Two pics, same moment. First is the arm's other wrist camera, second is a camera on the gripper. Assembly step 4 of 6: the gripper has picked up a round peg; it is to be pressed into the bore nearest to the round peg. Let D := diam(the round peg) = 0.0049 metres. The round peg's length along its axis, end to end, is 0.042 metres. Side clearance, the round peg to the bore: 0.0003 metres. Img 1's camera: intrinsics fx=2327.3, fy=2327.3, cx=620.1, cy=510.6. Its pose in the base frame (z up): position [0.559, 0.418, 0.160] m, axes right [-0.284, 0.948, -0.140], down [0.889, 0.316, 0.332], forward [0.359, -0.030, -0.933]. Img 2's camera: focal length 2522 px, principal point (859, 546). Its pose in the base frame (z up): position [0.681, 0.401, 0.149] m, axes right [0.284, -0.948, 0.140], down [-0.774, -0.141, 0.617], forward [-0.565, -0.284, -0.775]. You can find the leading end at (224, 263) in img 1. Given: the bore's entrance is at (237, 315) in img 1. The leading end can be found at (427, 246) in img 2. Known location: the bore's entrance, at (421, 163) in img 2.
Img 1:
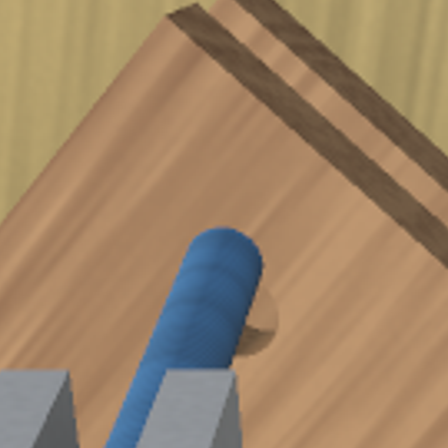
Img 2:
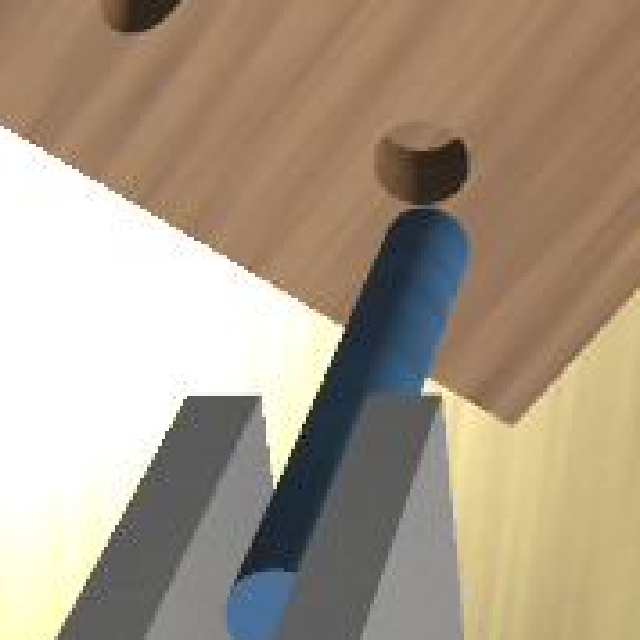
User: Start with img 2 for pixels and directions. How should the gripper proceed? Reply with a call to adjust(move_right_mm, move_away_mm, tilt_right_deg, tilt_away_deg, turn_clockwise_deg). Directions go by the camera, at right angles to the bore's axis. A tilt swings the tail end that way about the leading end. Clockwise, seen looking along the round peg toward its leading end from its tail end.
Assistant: adjust(-0.3, -4.0, 9, 9, 0)
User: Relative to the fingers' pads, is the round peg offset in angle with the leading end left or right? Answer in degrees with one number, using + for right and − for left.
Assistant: 0
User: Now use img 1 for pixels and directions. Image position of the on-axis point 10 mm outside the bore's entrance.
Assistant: (189, 357)
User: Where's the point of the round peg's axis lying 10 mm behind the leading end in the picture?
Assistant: (199, 329)
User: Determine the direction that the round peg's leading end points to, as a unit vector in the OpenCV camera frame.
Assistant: [0.00, -0.49, 0.87]
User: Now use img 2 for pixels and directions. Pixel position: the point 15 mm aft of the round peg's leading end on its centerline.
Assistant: (384, 354)
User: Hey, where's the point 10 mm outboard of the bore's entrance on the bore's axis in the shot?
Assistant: (422, 255)
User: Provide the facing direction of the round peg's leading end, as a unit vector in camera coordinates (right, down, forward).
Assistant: [0.00, -0.49, 0.87]
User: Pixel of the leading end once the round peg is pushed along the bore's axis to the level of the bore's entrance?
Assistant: (427, 224)
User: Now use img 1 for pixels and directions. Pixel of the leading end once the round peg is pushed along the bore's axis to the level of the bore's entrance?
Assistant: (235, 254)
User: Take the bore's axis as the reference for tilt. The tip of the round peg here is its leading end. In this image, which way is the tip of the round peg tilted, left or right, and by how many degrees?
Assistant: Left, 8 degrees
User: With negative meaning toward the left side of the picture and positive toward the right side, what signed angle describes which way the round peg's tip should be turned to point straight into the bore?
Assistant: +8°
